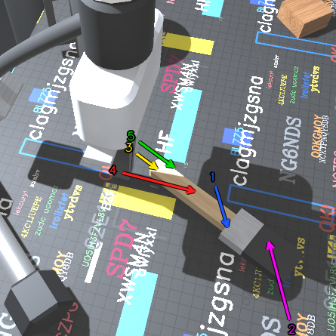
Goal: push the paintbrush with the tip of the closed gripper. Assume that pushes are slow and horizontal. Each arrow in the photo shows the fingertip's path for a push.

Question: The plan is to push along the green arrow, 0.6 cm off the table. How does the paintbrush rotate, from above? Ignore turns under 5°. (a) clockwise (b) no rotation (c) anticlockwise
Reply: b
